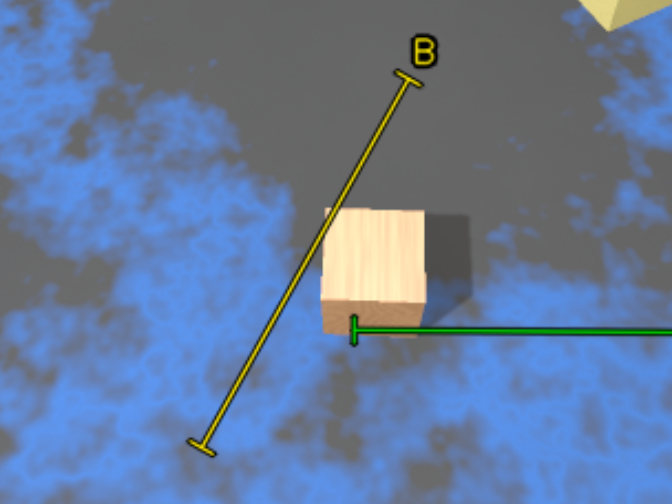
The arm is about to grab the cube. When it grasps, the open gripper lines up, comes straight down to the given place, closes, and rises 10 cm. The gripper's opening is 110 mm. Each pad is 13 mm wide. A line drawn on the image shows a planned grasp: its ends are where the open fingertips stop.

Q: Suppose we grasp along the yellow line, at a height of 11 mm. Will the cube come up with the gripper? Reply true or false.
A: false
